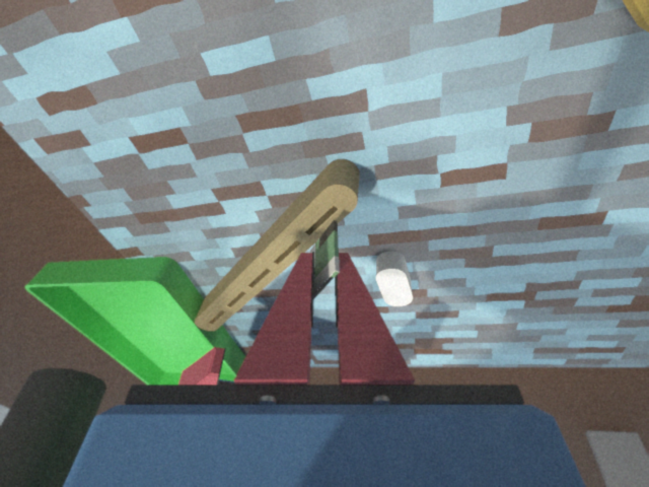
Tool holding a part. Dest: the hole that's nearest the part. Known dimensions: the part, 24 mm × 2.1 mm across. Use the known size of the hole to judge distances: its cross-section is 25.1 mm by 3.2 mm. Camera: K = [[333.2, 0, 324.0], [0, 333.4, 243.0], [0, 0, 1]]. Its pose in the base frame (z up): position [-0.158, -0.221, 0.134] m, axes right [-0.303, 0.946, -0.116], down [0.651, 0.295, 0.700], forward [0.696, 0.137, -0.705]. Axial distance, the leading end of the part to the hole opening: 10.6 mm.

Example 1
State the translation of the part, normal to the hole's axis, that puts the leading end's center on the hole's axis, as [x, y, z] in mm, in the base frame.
[0.7, -2.4, 0.0]

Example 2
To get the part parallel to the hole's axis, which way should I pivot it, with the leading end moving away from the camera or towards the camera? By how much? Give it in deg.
Towards, 1°

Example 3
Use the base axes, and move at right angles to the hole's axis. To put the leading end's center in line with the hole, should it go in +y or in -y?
-y

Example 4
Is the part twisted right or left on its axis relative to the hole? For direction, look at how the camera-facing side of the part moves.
Left

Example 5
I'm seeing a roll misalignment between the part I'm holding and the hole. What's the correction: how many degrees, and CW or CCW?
8° CW

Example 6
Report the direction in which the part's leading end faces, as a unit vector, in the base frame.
[0.04, -0.11, -0.99]

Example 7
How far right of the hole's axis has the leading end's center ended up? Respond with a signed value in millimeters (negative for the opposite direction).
2.4

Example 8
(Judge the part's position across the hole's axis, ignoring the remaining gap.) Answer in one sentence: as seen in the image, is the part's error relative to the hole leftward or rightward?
Its error is rightward.

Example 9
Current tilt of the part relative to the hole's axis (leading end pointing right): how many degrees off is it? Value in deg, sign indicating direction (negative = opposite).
-7

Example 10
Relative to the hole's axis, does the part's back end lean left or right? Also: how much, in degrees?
Right, 7°

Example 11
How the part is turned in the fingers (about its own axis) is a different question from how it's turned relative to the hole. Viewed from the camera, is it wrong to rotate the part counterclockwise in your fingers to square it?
No

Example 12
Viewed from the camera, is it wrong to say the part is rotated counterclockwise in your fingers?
Yes

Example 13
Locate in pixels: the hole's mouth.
[320, 221]

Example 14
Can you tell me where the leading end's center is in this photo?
[323, 236]

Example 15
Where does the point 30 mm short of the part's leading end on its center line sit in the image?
[322, 283]

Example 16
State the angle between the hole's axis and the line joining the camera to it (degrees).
42°

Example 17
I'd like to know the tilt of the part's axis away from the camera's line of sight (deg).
43°

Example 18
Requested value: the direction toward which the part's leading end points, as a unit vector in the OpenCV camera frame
[0.00, -0.70, 0.71]

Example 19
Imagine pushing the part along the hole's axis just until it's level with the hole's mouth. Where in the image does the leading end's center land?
[325, 222]

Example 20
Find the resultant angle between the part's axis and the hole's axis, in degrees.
7°
